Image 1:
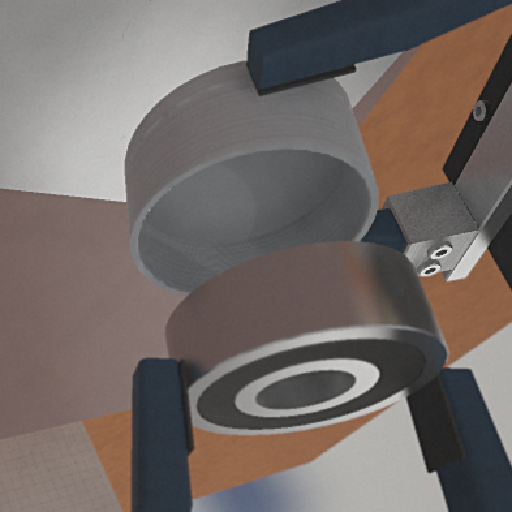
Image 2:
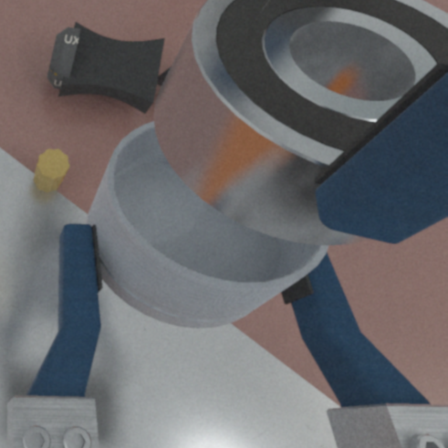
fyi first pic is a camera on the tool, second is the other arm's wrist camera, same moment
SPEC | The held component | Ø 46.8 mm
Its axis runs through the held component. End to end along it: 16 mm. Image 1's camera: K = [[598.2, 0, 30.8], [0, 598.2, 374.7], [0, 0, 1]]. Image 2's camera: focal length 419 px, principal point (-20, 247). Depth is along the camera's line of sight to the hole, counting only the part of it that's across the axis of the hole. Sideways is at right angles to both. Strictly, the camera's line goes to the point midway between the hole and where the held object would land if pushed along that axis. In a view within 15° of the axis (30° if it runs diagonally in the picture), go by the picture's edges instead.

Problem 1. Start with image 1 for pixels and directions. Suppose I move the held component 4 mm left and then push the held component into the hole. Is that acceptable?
Not yet. Swing the held component's rear end 3.5° left, pivoting on its leading end. Then make that move, and guide it straight in.
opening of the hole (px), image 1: (247, 234)
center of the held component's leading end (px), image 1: (283, 316)
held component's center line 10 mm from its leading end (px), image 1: (295, 360)
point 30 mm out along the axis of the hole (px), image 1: (270, 356)
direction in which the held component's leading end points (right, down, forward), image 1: [-0.05, -0.89, 0.44]
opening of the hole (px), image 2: (215, 191)
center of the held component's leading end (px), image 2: (281, 134)
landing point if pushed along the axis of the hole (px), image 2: (222, 204)
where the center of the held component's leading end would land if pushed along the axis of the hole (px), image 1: (266, 231)
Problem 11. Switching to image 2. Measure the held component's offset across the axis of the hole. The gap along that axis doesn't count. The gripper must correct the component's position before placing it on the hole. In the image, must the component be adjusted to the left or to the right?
To the left
